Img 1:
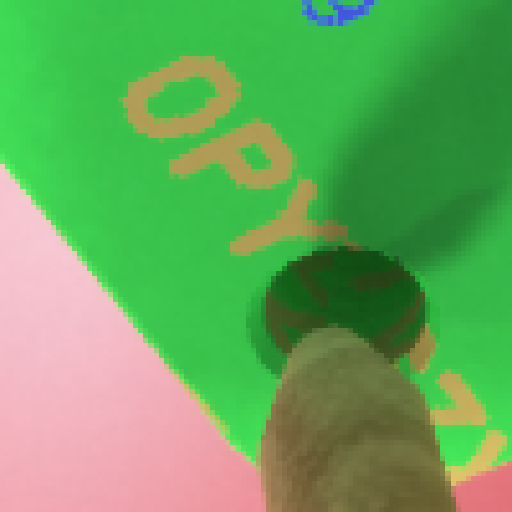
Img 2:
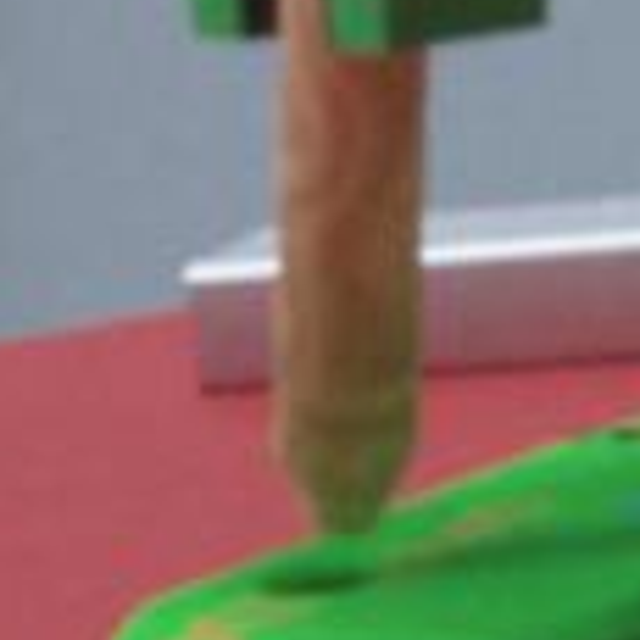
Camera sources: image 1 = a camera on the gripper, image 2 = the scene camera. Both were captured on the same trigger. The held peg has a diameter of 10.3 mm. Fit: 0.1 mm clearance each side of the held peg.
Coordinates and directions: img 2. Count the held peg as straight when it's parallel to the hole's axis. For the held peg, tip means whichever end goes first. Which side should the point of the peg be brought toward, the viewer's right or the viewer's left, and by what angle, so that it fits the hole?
The viewer's right, 6°
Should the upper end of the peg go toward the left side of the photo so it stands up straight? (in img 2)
Yes
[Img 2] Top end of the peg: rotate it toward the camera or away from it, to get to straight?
Away
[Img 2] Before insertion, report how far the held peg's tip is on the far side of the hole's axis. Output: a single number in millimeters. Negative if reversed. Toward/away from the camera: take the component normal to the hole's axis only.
1
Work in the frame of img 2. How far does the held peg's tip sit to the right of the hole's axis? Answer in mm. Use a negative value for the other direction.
1
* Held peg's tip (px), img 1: [324, 356]
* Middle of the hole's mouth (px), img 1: [343, 323]
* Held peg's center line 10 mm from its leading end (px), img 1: [357, 493]
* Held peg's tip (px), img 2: [345, 523]
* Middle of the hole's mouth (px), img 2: [341, 575]
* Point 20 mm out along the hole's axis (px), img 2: [314, 306]
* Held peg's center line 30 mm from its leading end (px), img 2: [352, 146]
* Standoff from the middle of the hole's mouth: 4 mm
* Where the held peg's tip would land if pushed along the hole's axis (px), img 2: [349, 570]
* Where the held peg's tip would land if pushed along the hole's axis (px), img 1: [330, 311]
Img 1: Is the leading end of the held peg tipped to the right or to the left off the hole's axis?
Left
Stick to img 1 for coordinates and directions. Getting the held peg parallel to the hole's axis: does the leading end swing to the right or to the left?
Right
